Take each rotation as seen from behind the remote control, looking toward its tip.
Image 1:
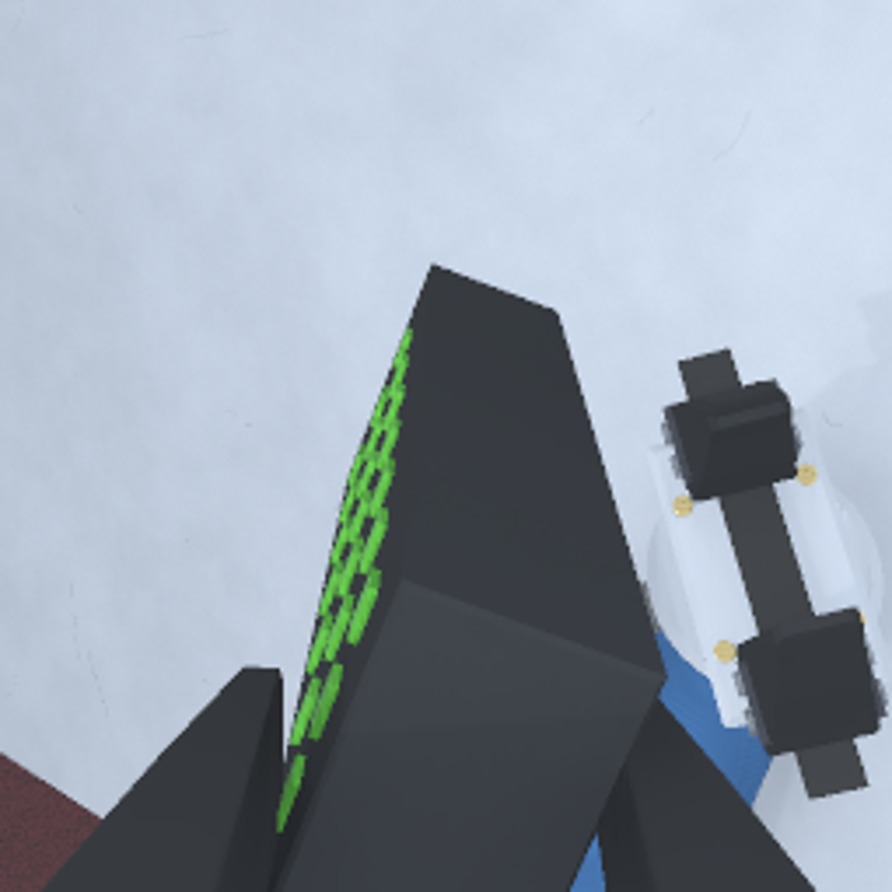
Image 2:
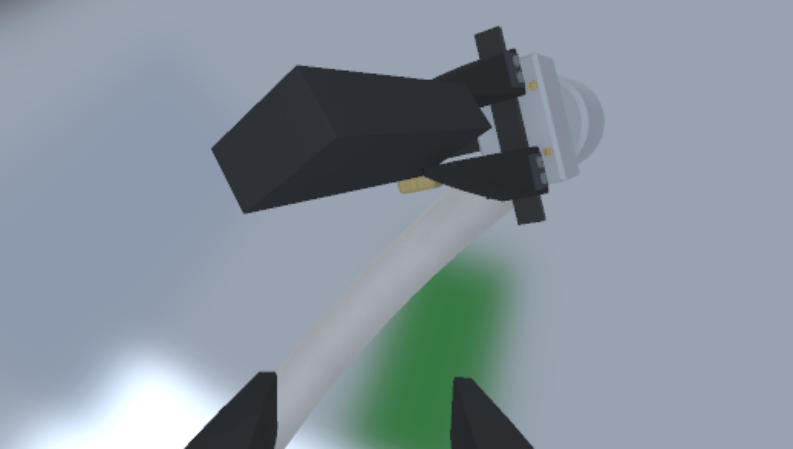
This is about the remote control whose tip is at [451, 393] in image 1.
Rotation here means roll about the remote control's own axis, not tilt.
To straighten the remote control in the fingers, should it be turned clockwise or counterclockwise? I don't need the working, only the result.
Counterclockwise

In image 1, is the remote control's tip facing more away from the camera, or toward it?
Away
